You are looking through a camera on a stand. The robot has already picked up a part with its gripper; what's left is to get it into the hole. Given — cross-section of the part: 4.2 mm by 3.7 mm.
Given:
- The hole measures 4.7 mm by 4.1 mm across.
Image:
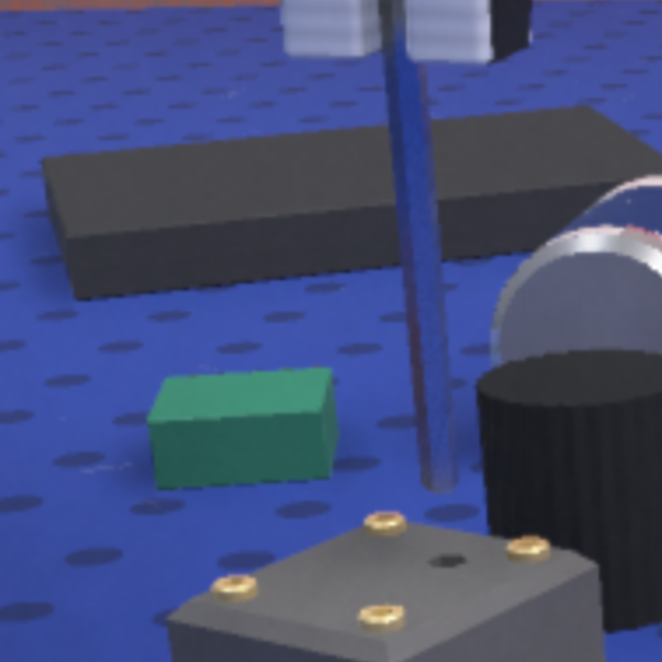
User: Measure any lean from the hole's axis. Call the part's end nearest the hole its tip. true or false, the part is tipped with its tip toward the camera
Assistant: false
